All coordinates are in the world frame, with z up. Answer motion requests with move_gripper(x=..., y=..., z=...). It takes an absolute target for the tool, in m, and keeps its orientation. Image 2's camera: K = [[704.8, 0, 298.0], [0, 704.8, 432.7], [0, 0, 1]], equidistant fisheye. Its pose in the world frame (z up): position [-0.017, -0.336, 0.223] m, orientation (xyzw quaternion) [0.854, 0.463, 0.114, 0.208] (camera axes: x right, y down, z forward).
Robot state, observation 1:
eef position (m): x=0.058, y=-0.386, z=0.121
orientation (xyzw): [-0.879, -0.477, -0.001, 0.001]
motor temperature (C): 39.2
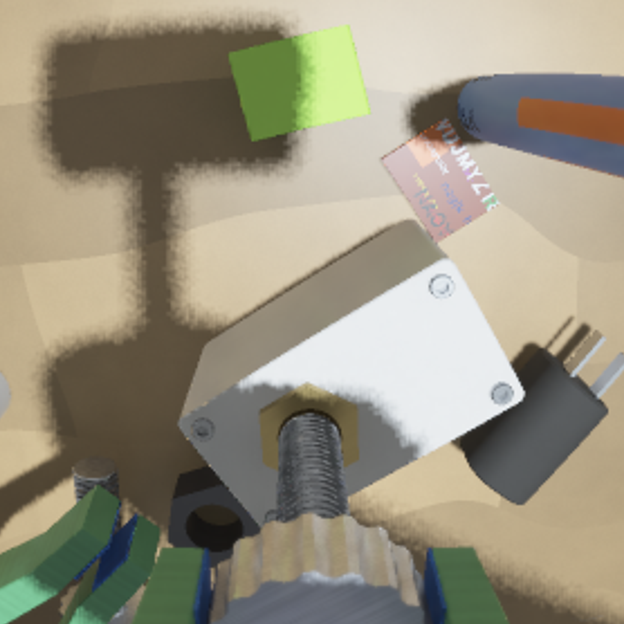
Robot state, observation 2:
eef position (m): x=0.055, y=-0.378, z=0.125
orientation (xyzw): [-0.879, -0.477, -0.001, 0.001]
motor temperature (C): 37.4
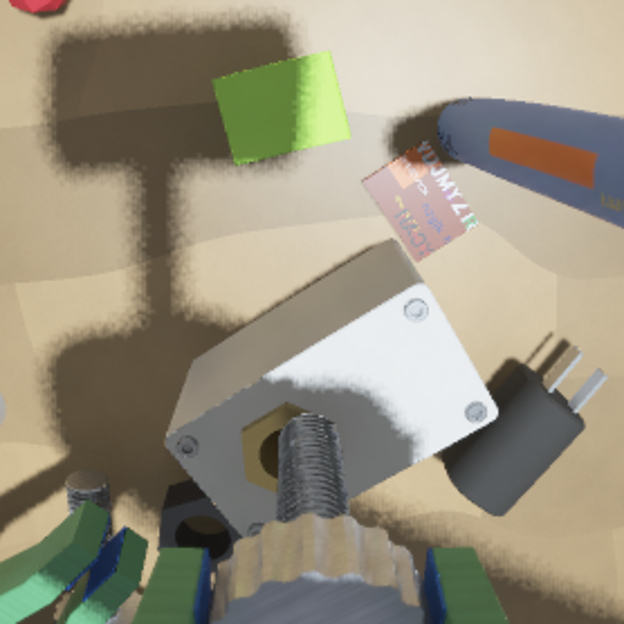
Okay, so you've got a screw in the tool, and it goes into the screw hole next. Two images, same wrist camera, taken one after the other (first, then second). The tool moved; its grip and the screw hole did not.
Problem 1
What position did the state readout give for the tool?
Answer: x=0.055, y=-0.378, z=0.125

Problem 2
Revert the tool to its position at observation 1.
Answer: move_gripper(x=0.058, y=-0.386, z=0.121)
